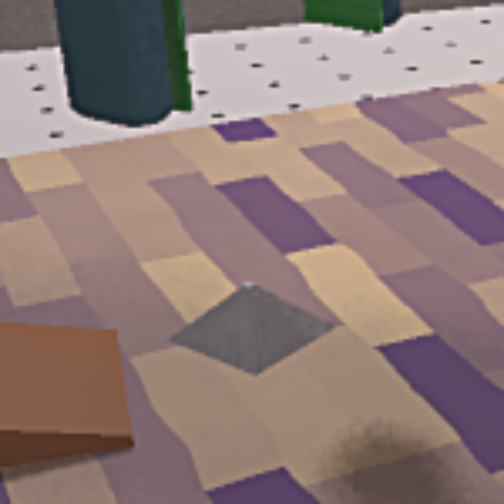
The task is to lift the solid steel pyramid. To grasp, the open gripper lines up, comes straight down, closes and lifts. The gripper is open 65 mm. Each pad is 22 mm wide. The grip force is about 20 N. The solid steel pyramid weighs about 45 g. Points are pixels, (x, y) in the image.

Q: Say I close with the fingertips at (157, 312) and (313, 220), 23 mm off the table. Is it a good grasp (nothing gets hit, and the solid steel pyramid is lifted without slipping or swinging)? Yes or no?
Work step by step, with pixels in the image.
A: Way in: clear.
Between the pads: nothing. They close 8 mm short of it.
Answer: No
